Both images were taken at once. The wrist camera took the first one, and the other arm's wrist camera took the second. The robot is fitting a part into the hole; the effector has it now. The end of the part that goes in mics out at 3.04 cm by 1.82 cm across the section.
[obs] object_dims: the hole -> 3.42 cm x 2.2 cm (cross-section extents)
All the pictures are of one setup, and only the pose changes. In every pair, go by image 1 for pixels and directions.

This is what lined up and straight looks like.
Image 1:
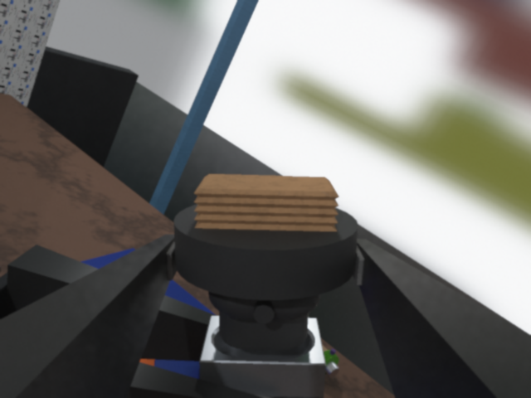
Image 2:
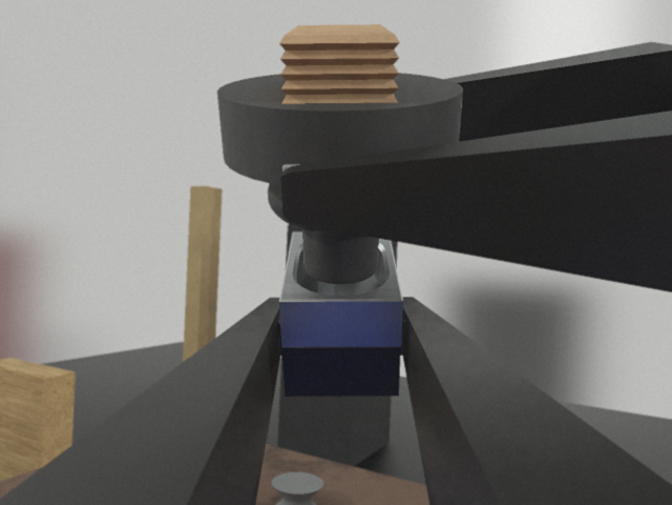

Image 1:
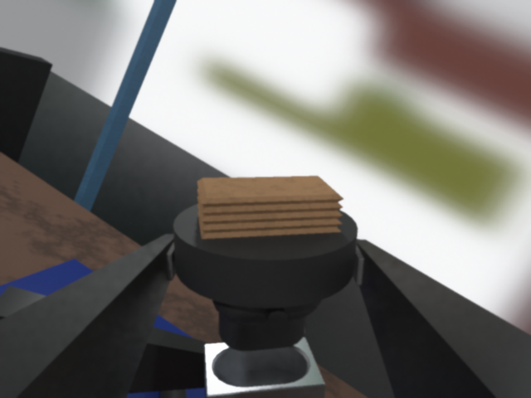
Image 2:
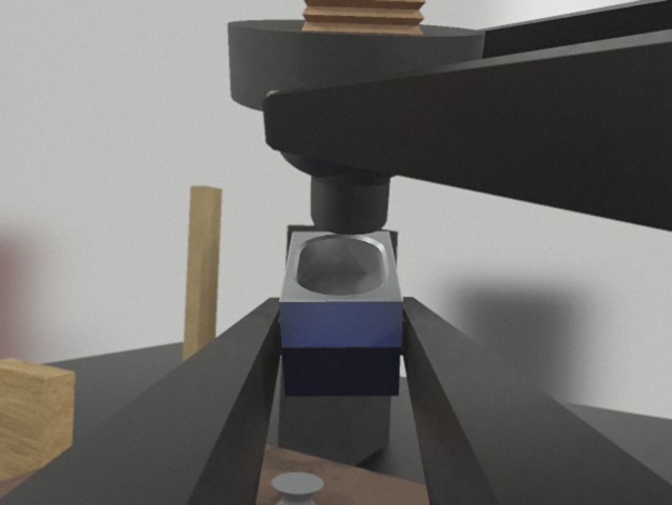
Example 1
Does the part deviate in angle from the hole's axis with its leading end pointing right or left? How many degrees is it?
0°
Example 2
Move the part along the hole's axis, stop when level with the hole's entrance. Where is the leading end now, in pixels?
(261, 366)
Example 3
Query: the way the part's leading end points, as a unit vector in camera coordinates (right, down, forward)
[-0.03, 0.95, 0.32]

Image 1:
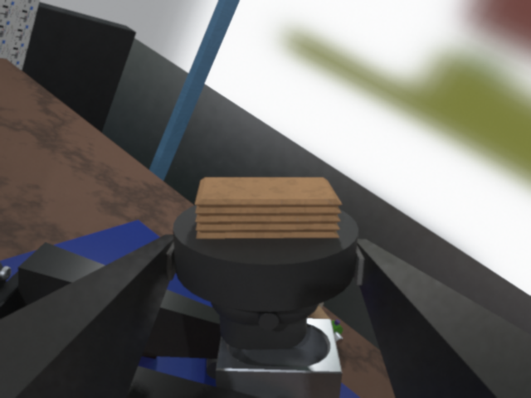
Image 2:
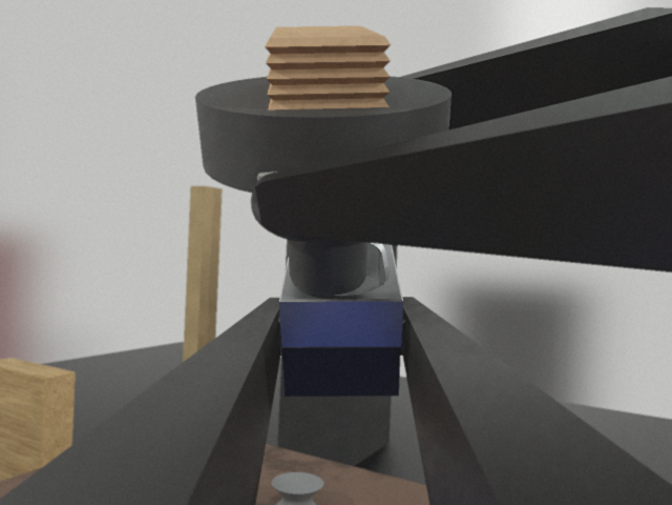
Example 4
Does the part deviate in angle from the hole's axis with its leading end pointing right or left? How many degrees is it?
0°
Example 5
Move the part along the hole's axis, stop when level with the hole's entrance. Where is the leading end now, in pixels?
(263, 335)
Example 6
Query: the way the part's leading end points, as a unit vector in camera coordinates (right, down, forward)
[-0.02, 0.94, 0.35]

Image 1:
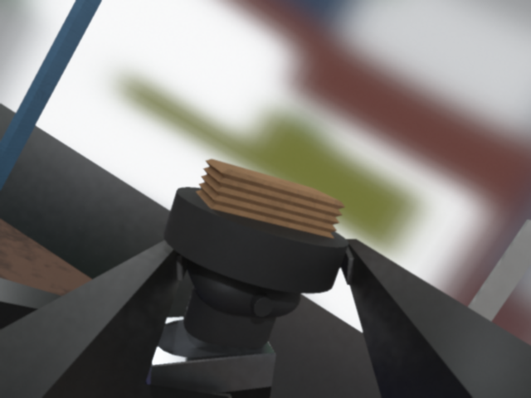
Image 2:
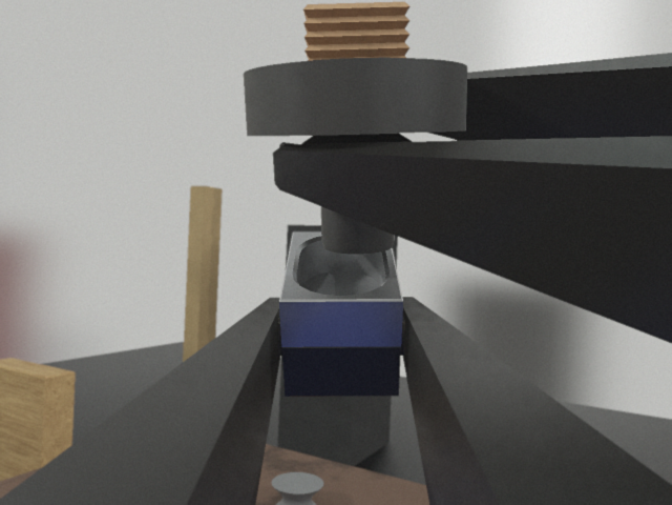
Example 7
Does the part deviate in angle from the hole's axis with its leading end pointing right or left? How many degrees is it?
left, 11°
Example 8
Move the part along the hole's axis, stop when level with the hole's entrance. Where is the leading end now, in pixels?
(224, 341)
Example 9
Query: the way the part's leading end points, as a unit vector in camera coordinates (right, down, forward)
[-0.31, 0.94, 0.13]

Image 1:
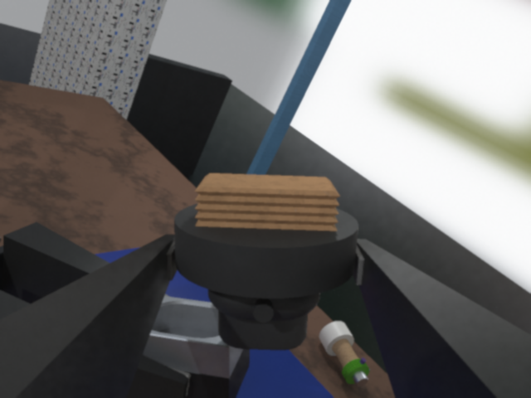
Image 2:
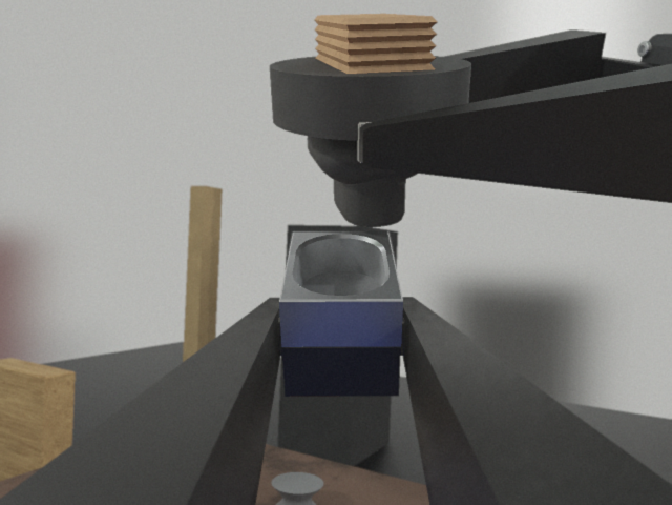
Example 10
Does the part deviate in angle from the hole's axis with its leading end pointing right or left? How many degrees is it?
left, 1°
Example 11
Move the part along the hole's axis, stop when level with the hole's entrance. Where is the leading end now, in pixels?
(262, 342)
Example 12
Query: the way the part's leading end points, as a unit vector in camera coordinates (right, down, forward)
[-0.03, 0.97, 0.25]

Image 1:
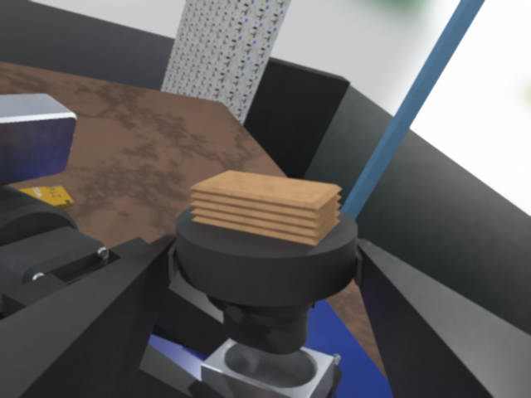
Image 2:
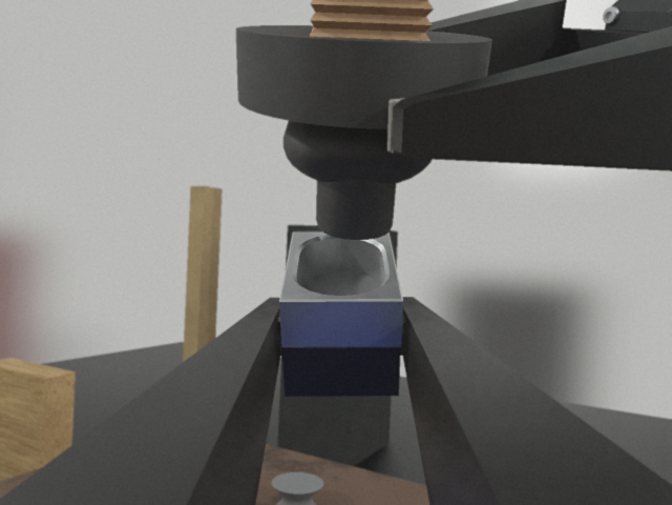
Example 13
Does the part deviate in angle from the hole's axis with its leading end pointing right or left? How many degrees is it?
right, 1°
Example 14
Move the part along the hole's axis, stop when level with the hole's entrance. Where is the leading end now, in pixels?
(263, 364)
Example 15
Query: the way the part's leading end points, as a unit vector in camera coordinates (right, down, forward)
[-0.01, 0.95, 0.31]
